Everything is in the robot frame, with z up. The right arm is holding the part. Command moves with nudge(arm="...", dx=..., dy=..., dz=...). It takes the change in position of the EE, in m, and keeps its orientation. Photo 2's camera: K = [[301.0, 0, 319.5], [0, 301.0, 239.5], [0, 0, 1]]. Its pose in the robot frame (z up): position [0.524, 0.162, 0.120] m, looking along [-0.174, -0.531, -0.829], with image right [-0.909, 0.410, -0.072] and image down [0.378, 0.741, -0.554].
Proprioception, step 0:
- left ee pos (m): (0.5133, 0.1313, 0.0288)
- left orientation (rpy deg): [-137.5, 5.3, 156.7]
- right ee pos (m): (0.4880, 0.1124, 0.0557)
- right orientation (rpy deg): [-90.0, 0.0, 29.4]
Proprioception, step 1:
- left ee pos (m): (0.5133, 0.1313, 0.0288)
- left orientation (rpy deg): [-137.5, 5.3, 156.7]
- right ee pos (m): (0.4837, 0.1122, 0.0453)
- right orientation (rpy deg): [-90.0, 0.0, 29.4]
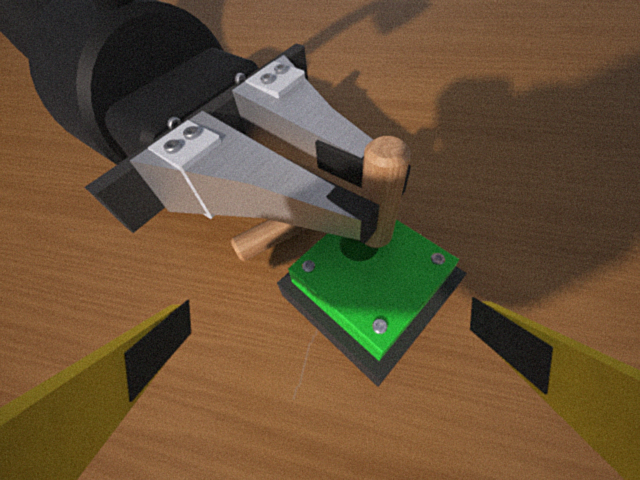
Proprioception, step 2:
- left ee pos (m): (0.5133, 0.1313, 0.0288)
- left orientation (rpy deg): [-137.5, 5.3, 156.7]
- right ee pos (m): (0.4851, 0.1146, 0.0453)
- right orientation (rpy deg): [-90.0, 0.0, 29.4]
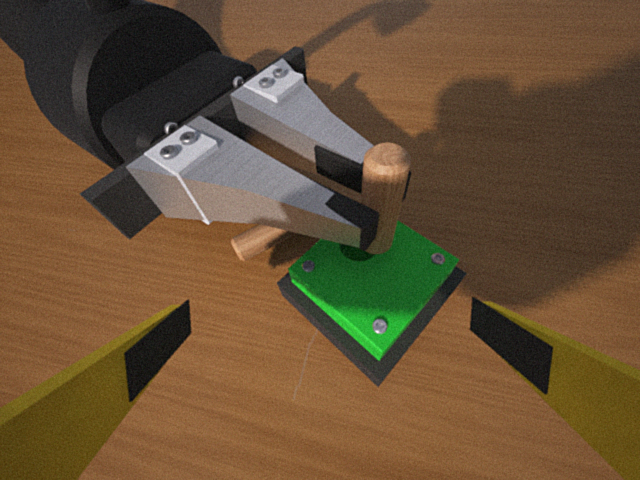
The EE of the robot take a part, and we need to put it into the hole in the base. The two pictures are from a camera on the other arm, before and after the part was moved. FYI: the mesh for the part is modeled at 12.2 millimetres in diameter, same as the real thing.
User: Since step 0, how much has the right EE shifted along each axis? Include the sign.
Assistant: (-0.0029, 0.0022, -0.0104)

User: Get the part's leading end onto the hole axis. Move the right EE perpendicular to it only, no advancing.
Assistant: nudge(arm="right", dx=0.0054, dy=-0.0025, dz=0.0000)
